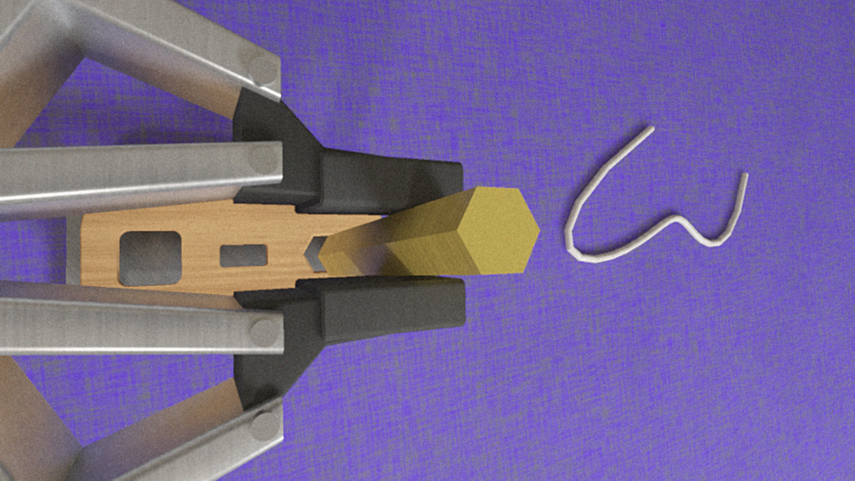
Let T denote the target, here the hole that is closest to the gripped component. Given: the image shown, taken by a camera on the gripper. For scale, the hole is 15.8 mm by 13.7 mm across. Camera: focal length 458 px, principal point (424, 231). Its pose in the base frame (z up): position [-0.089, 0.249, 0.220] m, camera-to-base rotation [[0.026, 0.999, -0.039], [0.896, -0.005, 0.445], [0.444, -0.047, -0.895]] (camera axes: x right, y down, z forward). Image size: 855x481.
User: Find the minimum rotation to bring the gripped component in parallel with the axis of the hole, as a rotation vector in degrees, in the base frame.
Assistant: [-1, 2, 0]

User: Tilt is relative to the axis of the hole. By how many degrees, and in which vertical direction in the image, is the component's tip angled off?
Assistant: 2.4° down

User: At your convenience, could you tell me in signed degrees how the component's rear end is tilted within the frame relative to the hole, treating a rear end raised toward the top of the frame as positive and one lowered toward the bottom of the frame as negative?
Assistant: +2.4°

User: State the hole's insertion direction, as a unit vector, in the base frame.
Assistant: [0.00, 0.00, -1.00]

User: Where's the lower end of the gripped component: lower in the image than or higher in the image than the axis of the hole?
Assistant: lower

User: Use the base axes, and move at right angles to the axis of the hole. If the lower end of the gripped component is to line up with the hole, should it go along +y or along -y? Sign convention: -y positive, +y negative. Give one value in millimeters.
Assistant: -0.4

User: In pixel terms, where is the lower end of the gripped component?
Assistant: (340, 255)

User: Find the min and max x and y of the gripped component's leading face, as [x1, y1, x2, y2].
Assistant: [318, 235, 361, 275]

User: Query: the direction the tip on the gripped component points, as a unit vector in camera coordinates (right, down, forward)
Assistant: [-0.43, 0.09, 0.90]

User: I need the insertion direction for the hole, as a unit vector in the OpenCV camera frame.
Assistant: [-0.44, 0.05, 0.89]

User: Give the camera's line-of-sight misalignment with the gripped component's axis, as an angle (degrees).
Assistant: 15.4°

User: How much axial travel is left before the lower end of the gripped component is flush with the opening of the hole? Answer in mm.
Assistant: Can't tell exactly from nearly end-on: probably 19 to 38 mm. A look from the side would settle it.

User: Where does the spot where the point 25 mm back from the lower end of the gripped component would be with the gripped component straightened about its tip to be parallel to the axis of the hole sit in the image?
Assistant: (364, 255)

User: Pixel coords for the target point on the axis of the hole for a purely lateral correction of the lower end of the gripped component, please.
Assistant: (341, 252)

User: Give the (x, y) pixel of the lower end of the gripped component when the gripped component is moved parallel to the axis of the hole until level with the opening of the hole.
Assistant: (323, 255)
